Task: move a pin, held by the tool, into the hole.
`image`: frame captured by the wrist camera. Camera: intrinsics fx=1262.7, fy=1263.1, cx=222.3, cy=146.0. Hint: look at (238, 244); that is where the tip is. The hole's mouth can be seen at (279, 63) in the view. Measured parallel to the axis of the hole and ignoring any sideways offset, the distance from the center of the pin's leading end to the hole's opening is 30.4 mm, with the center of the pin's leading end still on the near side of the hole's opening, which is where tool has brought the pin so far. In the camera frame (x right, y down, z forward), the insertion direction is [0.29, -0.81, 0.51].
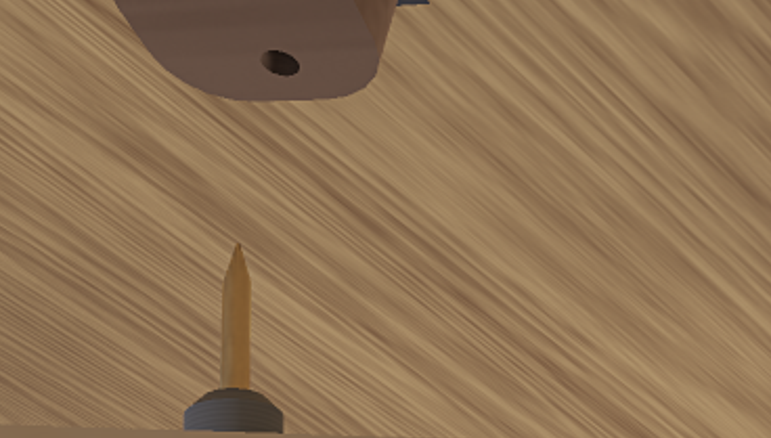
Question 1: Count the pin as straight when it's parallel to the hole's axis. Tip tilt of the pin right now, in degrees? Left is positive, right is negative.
+15°
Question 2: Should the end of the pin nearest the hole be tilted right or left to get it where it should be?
right
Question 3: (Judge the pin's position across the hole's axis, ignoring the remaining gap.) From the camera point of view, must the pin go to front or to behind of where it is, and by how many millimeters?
To behind, 3.6 mm
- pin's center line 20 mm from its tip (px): (234, 398)
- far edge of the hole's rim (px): (276, 74)
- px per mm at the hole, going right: 7.2
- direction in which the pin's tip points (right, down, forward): [0.03, -0.85, 0.53]
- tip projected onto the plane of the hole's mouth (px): (301, 54)
